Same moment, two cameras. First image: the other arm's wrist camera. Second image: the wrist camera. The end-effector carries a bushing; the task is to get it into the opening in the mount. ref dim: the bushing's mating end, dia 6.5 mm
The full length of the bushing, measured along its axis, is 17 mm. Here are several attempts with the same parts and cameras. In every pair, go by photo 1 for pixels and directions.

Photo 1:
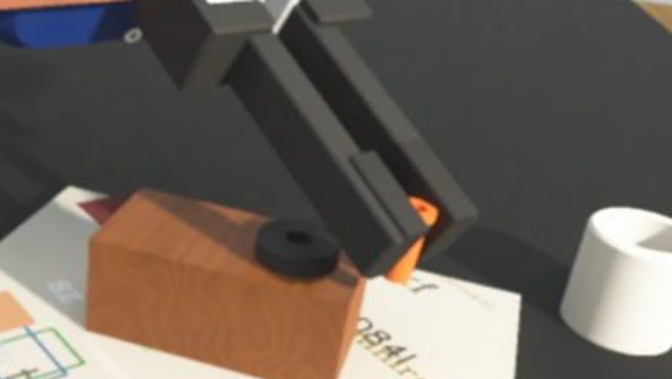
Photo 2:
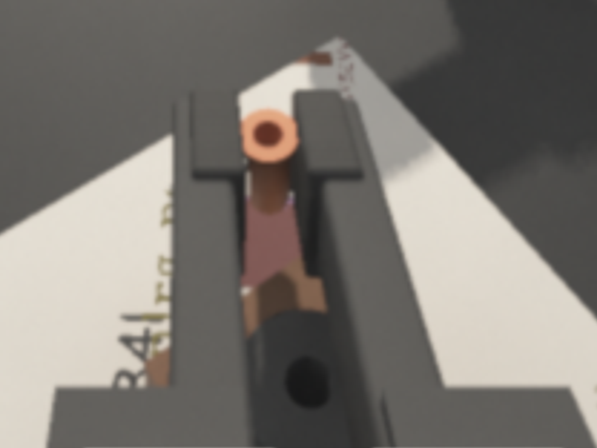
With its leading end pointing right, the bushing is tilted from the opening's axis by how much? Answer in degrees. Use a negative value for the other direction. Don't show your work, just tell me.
-5
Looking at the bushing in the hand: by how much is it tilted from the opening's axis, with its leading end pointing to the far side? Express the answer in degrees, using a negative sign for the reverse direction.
-1
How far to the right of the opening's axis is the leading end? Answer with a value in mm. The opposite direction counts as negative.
+23.2
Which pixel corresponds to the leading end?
(394,276)
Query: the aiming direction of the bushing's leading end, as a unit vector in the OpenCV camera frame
[-0.19, 0.86, 0.47]

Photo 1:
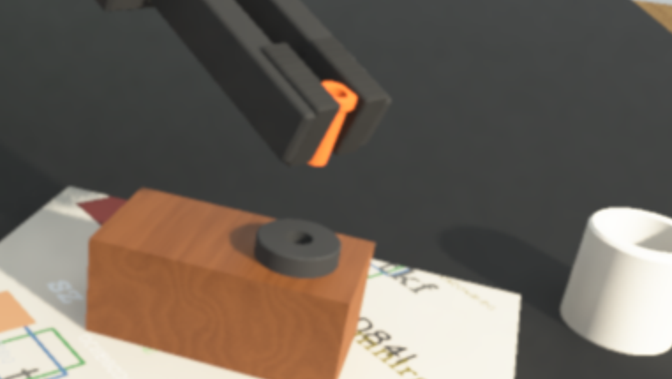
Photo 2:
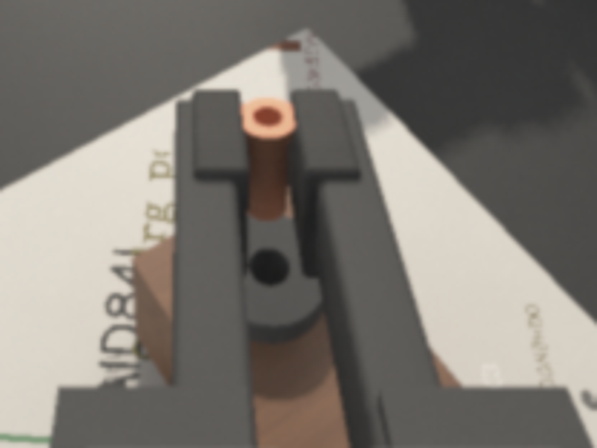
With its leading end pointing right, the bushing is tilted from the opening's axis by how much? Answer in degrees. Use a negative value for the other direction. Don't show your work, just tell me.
-10
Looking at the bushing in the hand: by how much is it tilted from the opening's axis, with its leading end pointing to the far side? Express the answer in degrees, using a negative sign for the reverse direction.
+8
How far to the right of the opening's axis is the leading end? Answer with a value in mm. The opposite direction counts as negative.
+0.2
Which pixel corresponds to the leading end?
(312,157)
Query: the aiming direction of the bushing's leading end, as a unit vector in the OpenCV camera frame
[-0.27, 0.75, 0.60]

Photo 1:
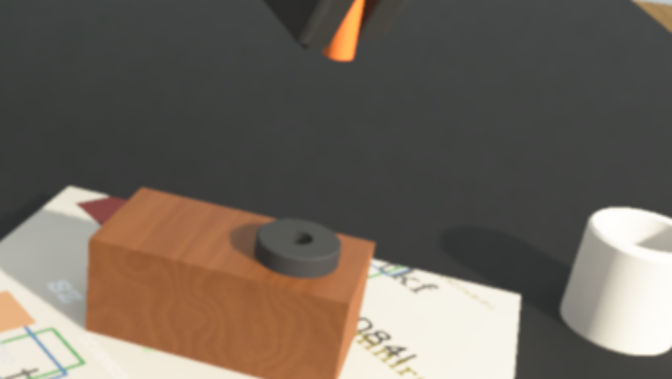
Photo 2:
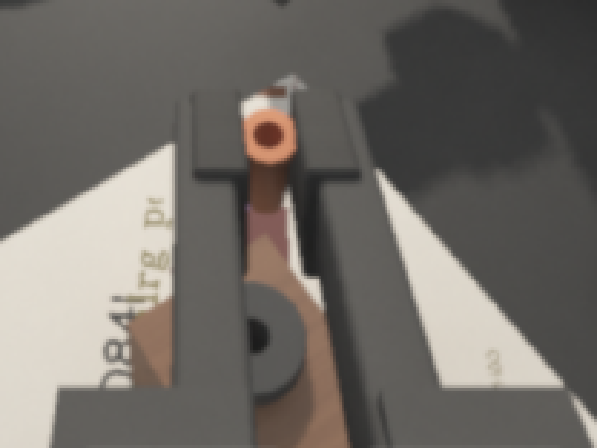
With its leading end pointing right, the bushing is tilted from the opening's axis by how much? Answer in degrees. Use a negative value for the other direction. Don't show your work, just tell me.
-1
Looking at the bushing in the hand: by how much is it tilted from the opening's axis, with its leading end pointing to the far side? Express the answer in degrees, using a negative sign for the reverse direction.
-1
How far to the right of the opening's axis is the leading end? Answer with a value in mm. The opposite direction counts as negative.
+2.0
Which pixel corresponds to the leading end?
(337,55)
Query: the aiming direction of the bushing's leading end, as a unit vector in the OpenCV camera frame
[-0.13, 0.88, 0.45]

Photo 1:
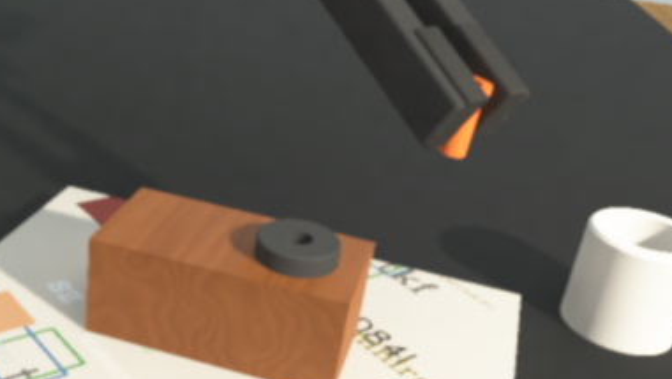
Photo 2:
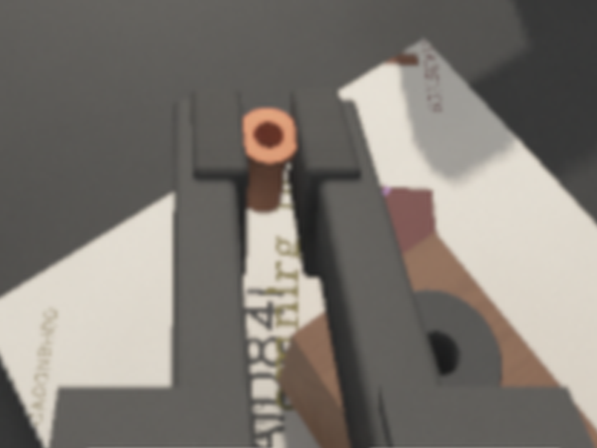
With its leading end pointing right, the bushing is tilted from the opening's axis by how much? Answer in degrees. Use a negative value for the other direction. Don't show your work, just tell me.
-4
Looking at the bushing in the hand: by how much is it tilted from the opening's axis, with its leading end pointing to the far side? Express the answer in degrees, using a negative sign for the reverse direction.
+2
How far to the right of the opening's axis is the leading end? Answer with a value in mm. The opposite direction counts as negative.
+31.1
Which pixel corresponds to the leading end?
(451,151)
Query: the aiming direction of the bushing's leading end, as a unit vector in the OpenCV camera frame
[-0.18, 0.84, 0.51]

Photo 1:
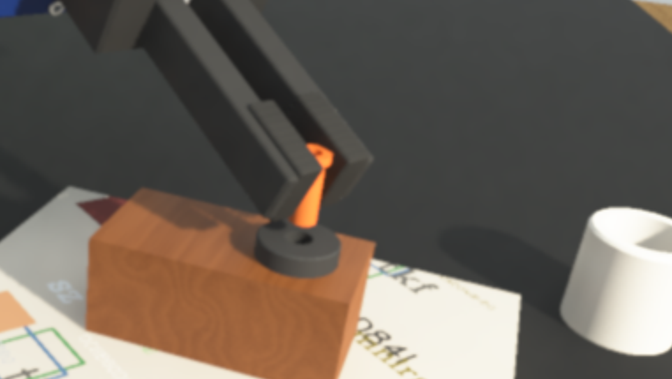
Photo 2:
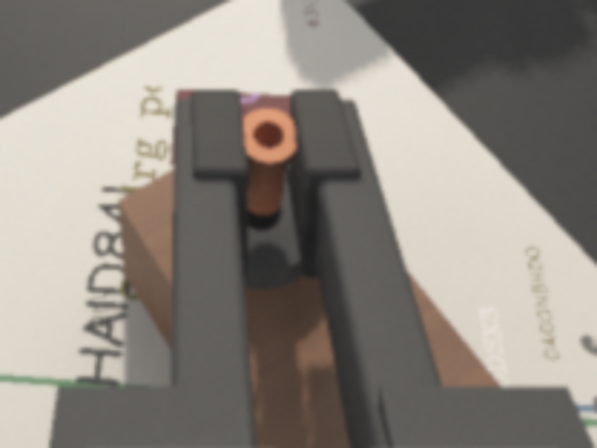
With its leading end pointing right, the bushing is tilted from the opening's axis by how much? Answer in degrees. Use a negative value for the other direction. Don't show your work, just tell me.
0
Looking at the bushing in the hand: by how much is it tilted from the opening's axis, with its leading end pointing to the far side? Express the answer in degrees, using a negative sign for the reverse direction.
0
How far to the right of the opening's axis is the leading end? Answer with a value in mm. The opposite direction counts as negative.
+0.1
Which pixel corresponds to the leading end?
(302,220)
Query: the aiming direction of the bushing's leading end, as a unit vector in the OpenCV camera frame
[-0.11, 0.87, 0.48]
